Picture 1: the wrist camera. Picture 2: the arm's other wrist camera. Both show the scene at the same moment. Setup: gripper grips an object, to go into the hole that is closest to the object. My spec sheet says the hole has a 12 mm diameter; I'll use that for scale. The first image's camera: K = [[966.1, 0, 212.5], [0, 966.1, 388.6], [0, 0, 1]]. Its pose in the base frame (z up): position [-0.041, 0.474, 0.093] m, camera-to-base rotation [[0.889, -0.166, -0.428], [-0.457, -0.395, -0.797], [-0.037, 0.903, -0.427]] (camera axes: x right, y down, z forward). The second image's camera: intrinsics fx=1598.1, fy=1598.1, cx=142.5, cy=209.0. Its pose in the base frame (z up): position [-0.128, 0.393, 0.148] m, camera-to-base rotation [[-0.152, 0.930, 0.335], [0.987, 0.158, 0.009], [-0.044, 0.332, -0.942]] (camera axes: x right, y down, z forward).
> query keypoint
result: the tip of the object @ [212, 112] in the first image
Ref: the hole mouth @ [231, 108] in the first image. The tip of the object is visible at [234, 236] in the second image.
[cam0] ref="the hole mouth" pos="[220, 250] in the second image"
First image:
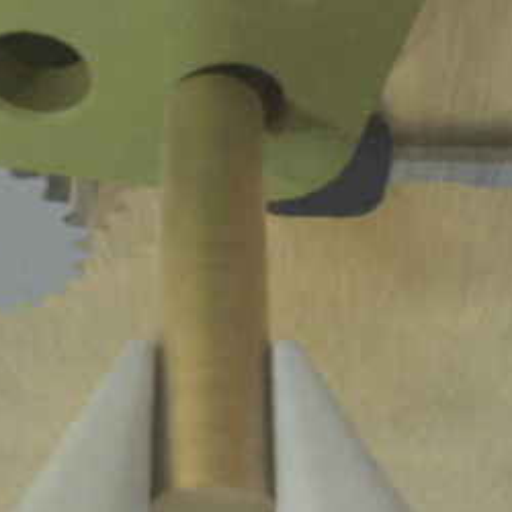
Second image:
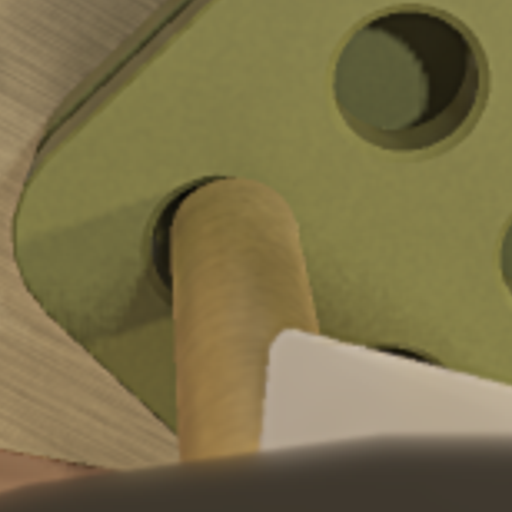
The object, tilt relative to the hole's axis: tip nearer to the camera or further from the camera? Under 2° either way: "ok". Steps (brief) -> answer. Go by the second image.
If it were straight, the object would be seen about 20° from end-on
It's seen about 25° from end-on
Its tail end leans 25 - 20 = 5° further from the camera, so its tip points nearer to the camera
Answer: nearer
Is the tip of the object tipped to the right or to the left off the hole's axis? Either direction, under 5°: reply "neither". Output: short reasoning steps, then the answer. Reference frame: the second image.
Tip at [234, 236]
30 mm back along its center line: [256, 421]
If it were straight, that would be at [238, 390]
The difference has a component of 18.5 px to the right
At about 14.77 px/mm, that's 18.5 / 14.77 = 1.3 mm
Its tail end leans asin(1.3 / 30) = 2° that way, so its tip points to the left
Answer: neither
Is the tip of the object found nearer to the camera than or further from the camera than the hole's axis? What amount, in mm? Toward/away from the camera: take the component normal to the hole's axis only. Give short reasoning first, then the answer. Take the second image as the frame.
The second image: tip at [234, 236], hole at [220, 250]
The first image: tip at [212, 112], hole at [231, 108]
Let g be the gap along the axis, d the offset away from the second image's camera, and s the offset to the right in the second image
s ≈ 1.2 mm
In the second image it looks -1.2 mm out along the axis: 0.36 g + 0.93 d - 0.01 s = -1.2
In the first image it looks 0.5 mm out along the axis: 0.75 g - 0.41 d - 0.52 s = 0.5
Solving: g = 0.7 mm, d = -1.5 mm
Answer: 1.5 mm nearer
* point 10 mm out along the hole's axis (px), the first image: [228, 182]
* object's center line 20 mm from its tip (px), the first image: [212, 259]
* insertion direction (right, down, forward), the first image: [0.04, -0.90, 0.43]
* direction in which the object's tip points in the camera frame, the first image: [0.00, -0.87, 0.50]
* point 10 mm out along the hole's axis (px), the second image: [220, 295]
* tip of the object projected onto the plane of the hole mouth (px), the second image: [233, 233]
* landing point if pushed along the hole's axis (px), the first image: [213, 107]
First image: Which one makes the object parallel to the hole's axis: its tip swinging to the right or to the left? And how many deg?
2° right
